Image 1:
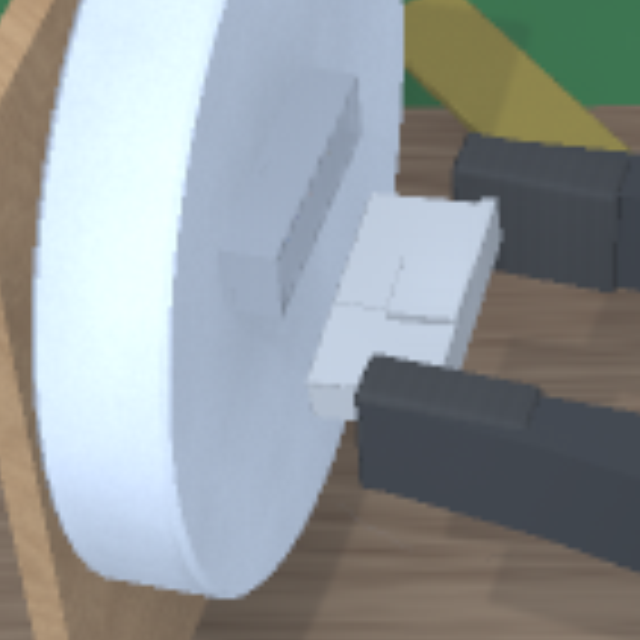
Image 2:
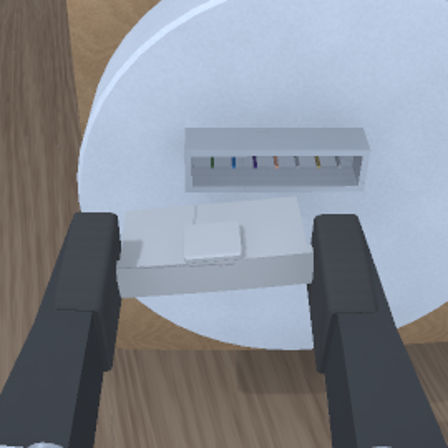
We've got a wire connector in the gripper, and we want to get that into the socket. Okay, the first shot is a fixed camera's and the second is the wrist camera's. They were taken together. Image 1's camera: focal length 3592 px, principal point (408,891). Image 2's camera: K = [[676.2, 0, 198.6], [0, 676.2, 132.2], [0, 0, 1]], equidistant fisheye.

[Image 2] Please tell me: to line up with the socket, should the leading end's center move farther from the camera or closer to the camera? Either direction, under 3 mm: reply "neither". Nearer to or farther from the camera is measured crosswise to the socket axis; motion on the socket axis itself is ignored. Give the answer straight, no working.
Closer

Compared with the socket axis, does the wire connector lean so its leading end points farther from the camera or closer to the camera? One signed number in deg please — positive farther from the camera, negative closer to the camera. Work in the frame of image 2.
+3

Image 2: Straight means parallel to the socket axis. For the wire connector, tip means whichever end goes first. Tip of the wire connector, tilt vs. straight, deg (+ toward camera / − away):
-3°

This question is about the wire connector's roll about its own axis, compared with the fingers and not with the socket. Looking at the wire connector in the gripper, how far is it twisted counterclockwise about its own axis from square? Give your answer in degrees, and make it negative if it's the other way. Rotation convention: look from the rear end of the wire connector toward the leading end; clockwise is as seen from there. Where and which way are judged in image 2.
+5

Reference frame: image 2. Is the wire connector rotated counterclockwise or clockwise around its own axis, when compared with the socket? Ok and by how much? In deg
Counterclockwise, 5°
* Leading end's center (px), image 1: (341,303)
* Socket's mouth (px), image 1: (320,194)
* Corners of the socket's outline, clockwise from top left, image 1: (354,89), (358,133), (284,302), (279,259)
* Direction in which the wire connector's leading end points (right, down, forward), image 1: [-0.96, -0.14, 0.24]
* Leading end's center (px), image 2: (212,216)
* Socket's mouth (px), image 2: (277,171)
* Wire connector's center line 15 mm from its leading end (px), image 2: (214,269)
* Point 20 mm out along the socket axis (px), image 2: (286,241)
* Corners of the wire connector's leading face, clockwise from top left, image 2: (126,209), (296,195), (296,223), (131,236)
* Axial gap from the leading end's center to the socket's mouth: 6.3 mm
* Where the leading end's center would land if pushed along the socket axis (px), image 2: (212,196)
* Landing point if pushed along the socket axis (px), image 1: (295,295)

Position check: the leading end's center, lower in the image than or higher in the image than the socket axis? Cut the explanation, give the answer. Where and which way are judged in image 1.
Lower

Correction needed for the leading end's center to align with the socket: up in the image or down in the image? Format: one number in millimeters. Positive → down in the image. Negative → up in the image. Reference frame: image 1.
-13.1
